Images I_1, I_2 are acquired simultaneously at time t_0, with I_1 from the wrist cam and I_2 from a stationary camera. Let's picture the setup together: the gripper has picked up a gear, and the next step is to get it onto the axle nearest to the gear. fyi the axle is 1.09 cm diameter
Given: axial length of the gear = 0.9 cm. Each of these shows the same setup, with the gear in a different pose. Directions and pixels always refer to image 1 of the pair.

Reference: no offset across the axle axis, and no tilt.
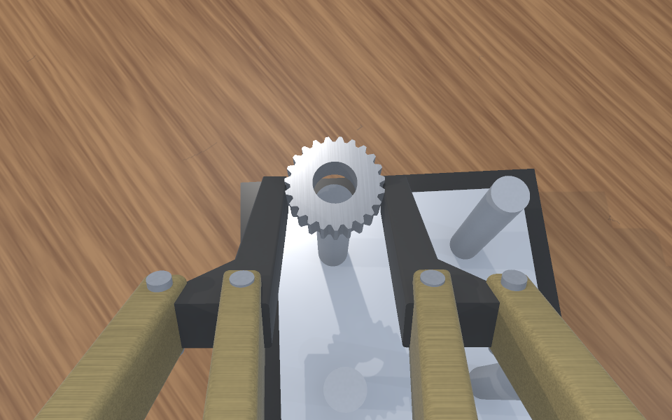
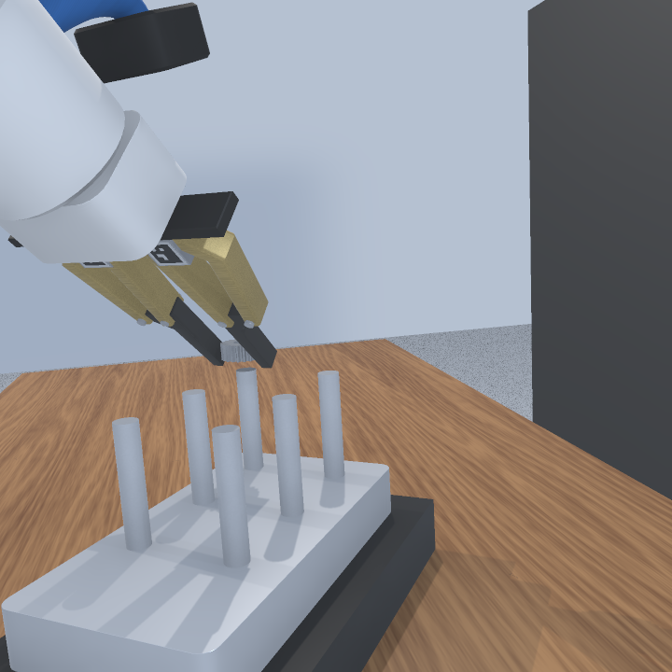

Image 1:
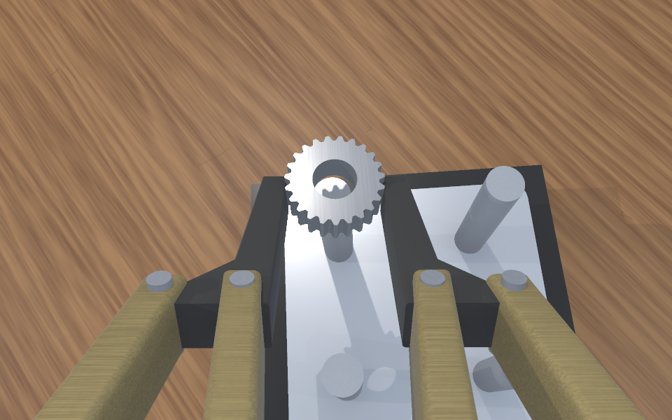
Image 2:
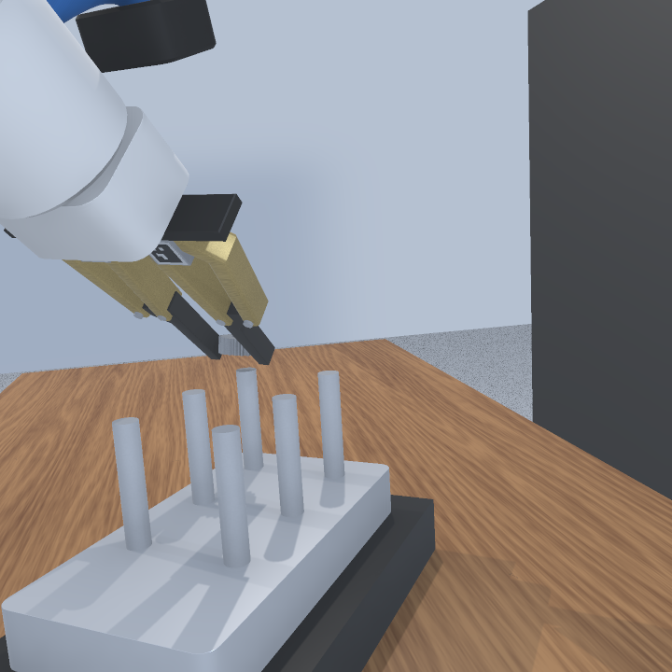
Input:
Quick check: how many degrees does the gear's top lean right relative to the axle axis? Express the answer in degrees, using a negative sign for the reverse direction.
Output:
4
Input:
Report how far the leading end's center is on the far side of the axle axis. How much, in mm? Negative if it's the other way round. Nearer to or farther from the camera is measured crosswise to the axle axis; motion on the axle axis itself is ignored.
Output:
-3.8
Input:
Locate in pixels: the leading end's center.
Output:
[334, 194]
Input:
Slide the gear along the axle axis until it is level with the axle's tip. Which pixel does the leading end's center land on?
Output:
[335, 207]
